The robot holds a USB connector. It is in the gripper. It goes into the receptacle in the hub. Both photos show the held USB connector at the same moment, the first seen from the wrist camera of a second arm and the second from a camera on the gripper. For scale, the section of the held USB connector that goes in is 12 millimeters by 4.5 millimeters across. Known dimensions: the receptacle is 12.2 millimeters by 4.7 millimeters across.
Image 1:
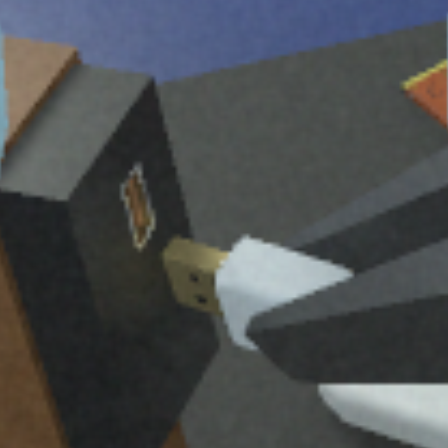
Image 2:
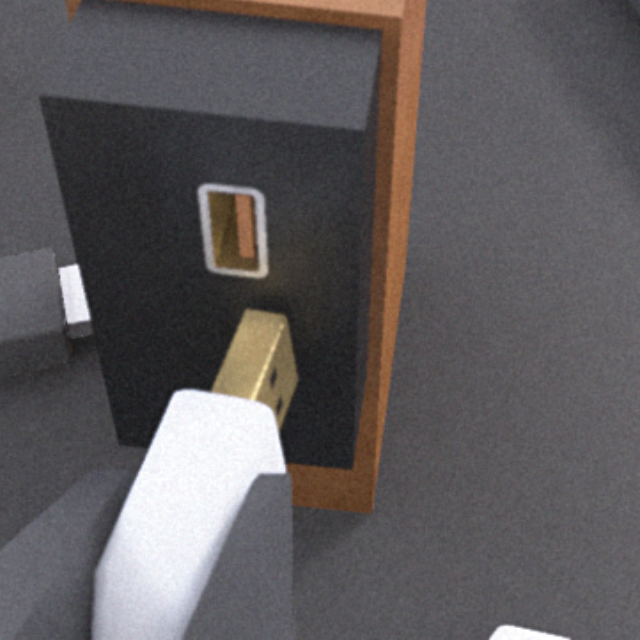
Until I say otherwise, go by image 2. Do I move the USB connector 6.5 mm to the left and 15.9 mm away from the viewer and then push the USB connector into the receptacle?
Not yet. That move goes the wrong way. Swing the USB connector's rear end 7.9° to the right, pivoting on its leading end. Turn it 5.2° clockwise, as seen from its rear end. Shift the USB connector 6.5 mm to the left and 15.9 mm toward the viewer. Then slide it straight in.
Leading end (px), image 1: (175, 269)
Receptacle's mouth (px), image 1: (138, 207)
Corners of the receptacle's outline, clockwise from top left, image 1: (137, 168), (152, 225), (139, 245), (123, 188)
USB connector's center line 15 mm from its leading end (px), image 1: (254, 295)
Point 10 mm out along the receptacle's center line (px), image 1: (196, 218)
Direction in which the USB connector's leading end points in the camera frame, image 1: [-0.84, -0.23, 0.49]
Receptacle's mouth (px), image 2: (234, 232)
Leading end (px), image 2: (273, 344)
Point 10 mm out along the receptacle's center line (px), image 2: (212, 314)
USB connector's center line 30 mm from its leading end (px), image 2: (168, 610)
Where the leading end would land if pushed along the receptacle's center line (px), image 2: (275, 333)
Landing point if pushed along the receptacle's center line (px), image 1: (168, 267)
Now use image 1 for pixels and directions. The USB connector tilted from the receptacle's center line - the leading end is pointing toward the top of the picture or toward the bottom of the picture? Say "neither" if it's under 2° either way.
Up
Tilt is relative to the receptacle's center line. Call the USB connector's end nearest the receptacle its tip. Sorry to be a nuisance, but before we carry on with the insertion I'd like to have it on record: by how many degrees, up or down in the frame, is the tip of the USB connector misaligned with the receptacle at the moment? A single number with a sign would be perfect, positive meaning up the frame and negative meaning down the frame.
+6.1°
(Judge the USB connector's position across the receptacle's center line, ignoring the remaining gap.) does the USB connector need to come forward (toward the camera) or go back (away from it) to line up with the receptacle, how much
forward, 14.9 mm
